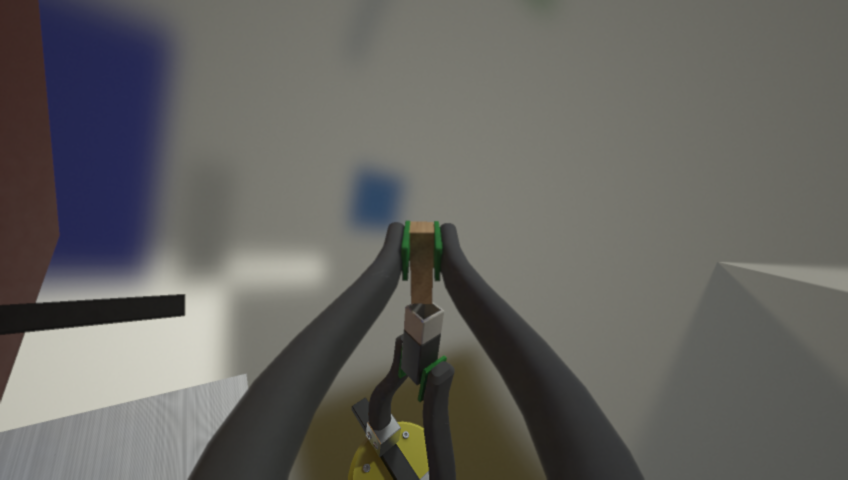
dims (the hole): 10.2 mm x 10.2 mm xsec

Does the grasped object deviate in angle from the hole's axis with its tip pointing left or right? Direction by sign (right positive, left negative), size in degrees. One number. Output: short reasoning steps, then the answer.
Tip at (421,296)
30 mm back along its center line: (421,238)
If it were straight, that would be at (427,236)
The difference has a component of 5.2 px left
At about 2.45 px/mm, that's 5.2 / 2.45 = 2.1 mm
Its back end leans asin(2.1 / 30) = 4° that way, so its tip points right
=> 4

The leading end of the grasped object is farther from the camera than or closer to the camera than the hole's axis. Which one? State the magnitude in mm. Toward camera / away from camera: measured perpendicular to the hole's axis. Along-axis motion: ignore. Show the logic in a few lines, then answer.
Tip at (421,296), hole at (424,308)
Gap along the axis ≈ 3.3 mm
Pushed straight in, it lands at (421,302)
Its miss has a component of 5.4 px farther from the camera
Scale that way ≈ 1.42 px/mm
Offset = 5.4 / 1.42 = 3.8 mm
=> 3.8 mm farther

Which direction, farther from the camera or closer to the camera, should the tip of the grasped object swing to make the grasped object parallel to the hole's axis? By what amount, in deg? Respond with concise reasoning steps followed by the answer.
If it were straight, the grasped object would be seen about 53° from end-on
It's seen about 50° from end-on
Its back end leans 53 - 50 = 3° closer to the camera, so its tip points farther from the camera
=> 3° closer
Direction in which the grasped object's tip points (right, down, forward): [0.00, 0.89, 0.46]
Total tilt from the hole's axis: 6°
